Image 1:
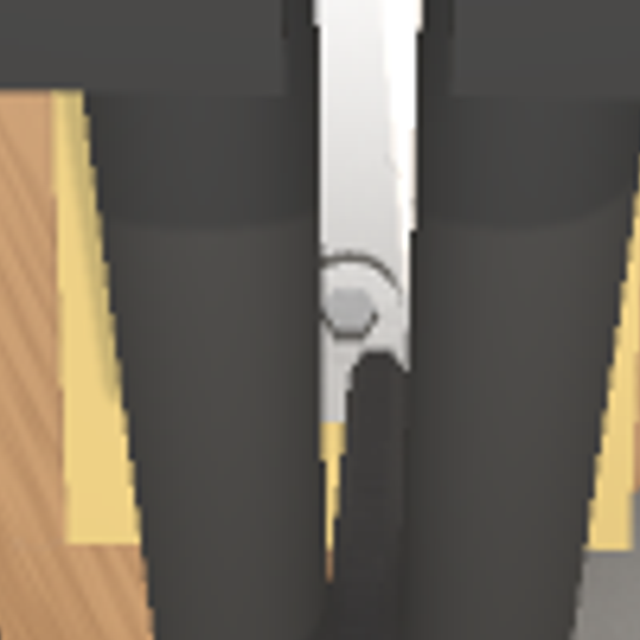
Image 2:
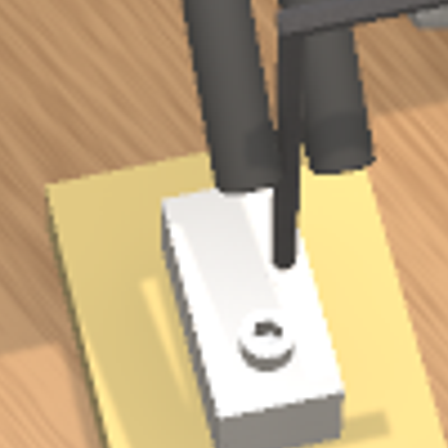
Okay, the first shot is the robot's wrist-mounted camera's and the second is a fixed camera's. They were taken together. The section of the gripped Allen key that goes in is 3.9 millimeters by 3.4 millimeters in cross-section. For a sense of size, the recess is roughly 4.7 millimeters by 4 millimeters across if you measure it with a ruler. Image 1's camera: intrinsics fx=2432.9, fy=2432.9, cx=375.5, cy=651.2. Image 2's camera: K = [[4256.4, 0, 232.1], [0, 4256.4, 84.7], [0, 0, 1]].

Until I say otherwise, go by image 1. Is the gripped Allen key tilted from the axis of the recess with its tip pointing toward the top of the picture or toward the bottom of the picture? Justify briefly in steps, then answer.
Tip at (378, 372)
30 mm back along its center line: (368, 528)
If it were straight, that would be at (379, 491)
The difference has a component of 37.2 px toward the bottom of the picture
At about 17.15 px/mm, that's 37.2 / 17.15 = 2.2 mm
Its rear end leans asin(2.2 / 30) = 4° that way, so its tip points toward the top of the picture
=> up
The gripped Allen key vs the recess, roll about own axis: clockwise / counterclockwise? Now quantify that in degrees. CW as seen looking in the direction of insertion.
Can't tell exactly from this view: probably between 9 degrees clockwise and 21 degrees counterclockwise. I'd look again from closer, or from another side.
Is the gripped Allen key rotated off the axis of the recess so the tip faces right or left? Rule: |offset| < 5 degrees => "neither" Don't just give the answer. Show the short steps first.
Tip at (378, 372)
30 mm back along its center line: (368, 528)
If it were straight, that would be at (379, 491)
The difference has a component of 11.4 px left
At about 17.81 px/mm, that's 11.4 / 17.81 = 0.6 mm
Its rear end leans asin(0.6 / 30) = 1° that way, so its tip points right
=> neither
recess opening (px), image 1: (349, 314)
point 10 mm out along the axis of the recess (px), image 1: (348, 342)
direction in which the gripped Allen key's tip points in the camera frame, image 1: [0.02, -0.40, 0.92]
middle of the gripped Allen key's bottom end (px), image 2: (283, 260)
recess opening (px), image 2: (267, 332)
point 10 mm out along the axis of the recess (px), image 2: (268, 302)
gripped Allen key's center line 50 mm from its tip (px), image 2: (289, 110)
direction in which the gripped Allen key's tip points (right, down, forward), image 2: [-0.01, 0.43, 0.90]
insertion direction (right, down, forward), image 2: [-0.01, 0.50, 0.87]
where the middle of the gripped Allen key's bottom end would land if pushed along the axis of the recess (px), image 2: (280, 327)
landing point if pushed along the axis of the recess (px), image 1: (377, 310)
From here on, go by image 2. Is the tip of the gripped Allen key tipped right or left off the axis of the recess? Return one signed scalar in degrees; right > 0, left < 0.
0
